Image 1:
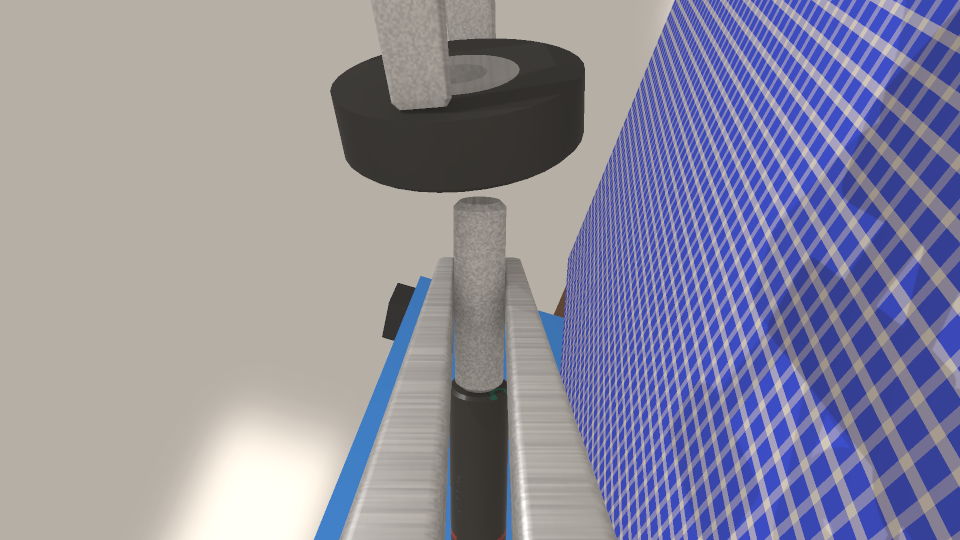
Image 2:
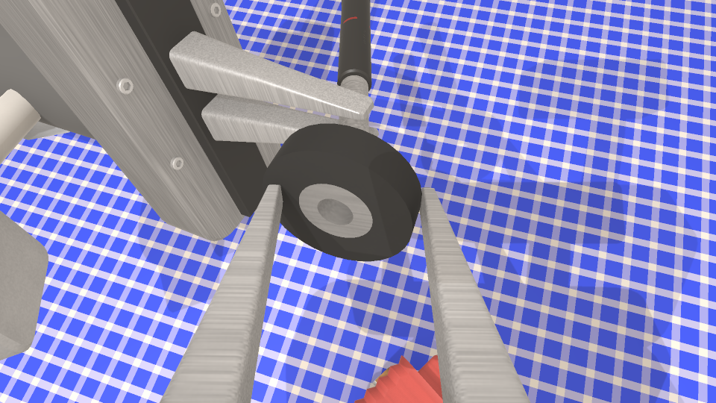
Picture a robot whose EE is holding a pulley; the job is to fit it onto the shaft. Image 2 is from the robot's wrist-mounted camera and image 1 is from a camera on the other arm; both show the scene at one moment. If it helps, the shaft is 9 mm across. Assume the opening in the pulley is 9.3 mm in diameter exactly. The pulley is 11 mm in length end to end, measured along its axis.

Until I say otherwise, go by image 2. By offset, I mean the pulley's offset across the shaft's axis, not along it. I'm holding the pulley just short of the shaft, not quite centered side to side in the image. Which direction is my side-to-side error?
Leftward.
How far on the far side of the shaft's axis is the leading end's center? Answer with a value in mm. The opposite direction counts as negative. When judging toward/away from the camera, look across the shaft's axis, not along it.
-2.6
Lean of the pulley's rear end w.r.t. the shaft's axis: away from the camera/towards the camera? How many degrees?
towards, 1°
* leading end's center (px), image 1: [463, 138]
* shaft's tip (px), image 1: [479, 200]
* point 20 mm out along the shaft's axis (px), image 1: [480, 76]
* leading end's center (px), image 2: [349, 182]
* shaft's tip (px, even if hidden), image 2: [353, 161]
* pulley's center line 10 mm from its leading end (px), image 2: [335, 210]
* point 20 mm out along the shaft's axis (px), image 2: [352, 218]
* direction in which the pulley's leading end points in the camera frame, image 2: [0.31, -0.71, 0.63]
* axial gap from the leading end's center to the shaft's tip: 10.4 mm
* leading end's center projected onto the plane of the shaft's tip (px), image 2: [349, 154]
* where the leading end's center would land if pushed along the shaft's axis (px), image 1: [463, 200]
